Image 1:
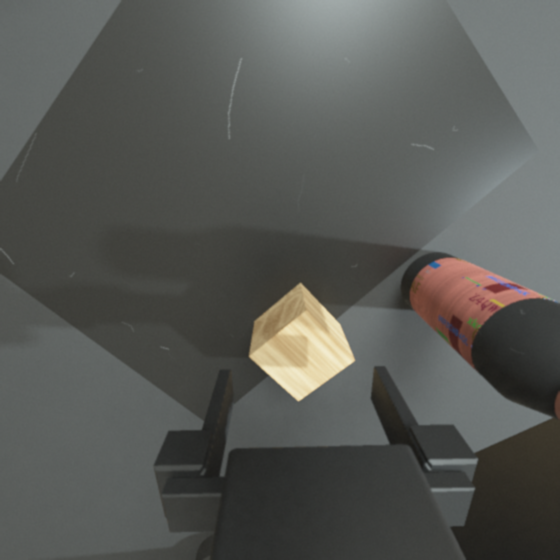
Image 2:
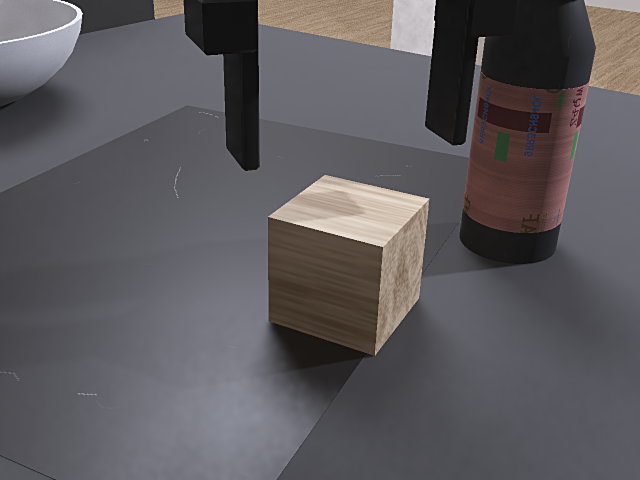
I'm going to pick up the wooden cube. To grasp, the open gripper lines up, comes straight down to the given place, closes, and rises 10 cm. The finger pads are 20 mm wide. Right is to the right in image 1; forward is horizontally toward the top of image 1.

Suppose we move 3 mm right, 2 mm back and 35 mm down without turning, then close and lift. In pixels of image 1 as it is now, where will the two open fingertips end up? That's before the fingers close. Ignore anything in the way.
(246, 349) and (358, 347)

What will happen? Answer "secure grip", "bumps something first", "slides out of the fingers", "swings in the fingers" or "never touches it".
secure grip

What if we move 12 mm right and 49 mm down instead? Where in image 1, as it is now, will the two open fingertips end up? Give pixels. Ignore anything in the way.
(261, 334) and (366, 332)

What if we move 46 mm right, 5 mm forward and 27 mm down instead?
(317, 345) and (435, 342)
